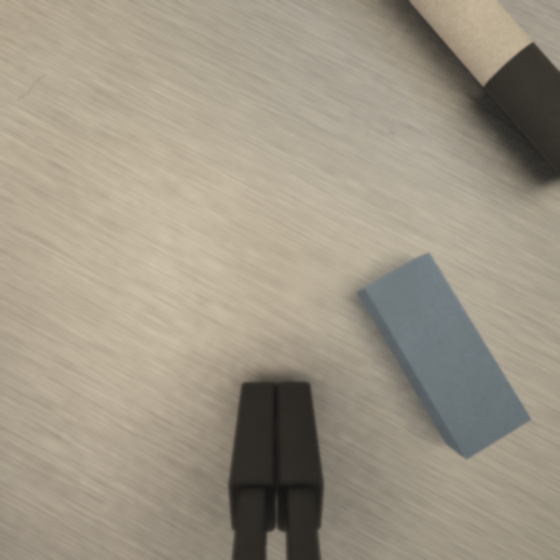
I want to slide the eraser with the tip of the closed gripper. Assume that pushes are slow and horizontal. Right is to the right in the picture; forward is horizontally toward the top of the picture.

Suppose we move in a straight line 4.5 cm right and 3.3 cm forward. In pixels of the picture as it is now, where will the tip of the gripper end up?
[421, 292]

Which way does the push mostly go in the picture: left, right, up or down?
right

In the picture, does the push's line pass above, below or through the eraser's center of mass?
Above it

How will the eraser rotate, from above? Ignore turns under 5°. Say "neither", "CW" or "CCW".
CW
